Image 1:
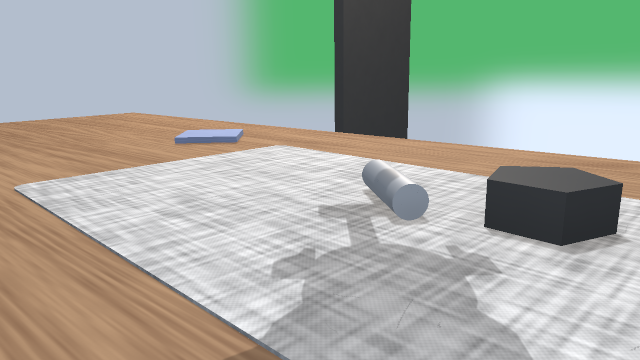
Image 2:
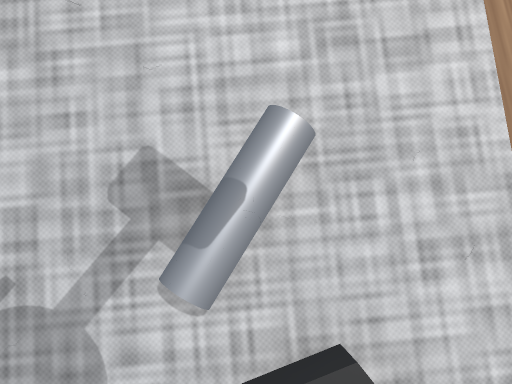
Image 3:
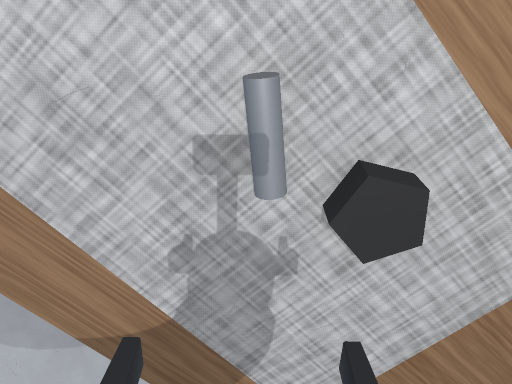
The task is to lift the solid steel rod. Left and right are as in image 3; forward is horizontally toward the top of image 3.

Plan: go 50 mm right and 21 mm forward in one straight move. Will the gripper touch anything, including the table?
No
